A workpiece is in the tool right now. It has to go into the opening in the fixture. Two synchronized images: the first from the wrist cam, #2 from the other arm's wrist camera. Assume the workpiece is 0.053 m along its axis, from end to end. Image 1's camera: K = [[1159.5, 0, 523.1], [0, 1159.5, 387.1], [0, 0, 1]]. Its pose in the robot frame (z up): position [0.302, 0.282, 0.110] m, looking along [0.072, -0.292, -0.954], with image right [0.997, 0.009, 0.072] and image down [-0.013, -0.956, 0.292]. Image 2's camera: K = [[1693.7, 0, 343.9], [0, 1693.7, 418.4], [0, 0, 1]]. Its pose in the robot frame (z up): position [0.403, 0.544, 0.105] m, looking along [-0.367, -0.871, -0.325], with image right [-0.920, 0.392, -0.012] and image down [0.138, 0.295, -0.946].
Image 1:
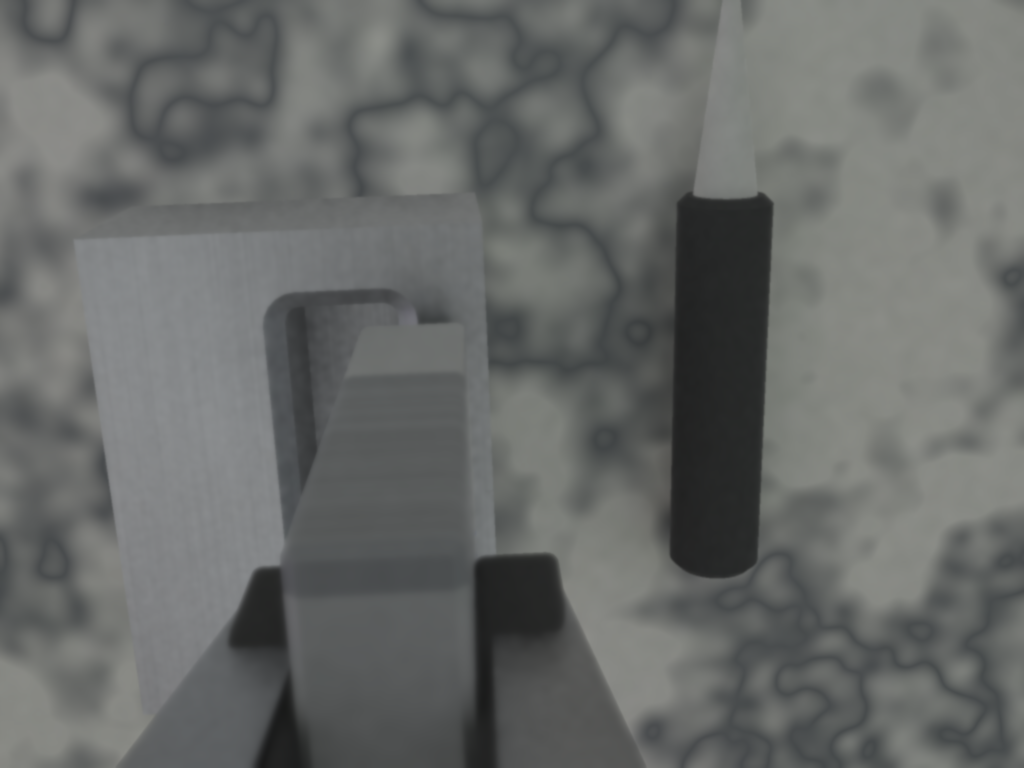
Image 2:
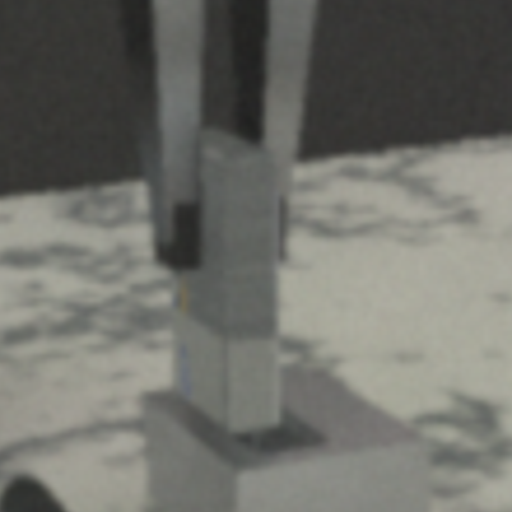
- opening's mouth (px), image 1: (351, 458)
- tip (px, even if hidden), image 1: (421, 470)
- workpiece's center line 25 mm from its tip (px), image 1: (411, 576)
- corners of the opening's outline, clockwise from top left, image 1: (281, 311), (397, 306), (415, 594), (308, 600)
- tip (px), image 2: (224, 408)
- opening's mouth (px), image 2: (260, 421)
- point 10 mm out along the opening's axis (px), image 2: (258, 374)
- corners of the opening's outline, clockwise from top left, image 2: (203, 403), (256, 394), (320, 441), (264, 451)
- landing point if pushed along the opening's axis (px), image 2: (224, 426)
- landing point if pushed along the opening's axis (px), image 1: (422, 457)
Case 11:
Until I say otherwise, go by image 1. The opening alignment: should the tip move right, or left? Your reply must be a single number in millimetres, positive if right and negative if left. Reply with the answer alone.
-7.5
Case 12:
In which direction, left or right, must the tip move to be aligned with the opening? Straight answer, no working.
left
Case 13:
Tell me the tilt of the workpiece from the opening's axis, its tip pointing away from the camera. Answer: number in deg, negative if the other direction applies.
0
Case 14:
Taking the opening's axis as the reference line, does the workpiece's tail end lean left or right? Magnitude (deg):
1° left
